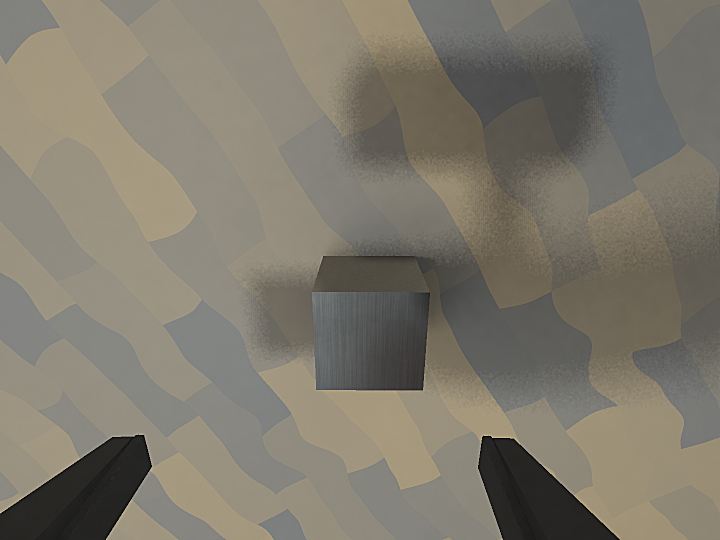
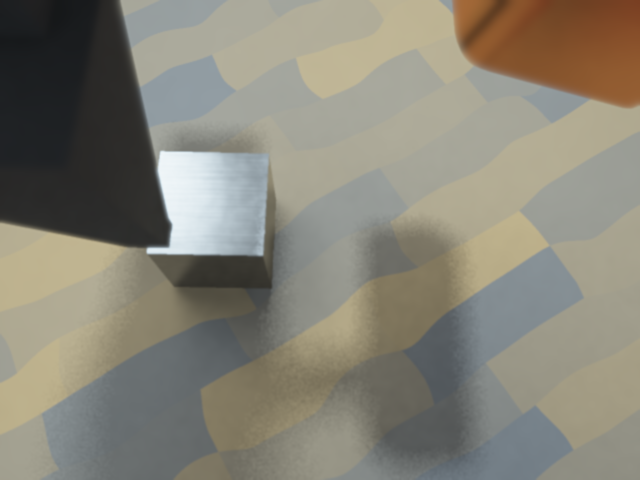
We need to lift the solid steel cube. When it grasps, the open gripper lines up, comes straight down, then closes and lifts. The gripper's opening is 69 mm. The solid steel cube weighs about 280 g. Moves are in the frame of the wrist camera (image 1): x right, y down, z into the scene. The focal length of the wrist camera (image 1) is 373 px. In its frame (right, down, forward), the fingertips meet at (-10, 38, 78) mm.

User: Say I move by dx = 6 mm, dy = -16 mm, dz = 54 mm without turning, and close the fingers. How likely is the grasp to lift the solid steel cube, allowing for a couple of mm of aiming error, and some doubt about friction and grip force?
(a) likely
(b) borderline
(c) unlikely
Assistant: a
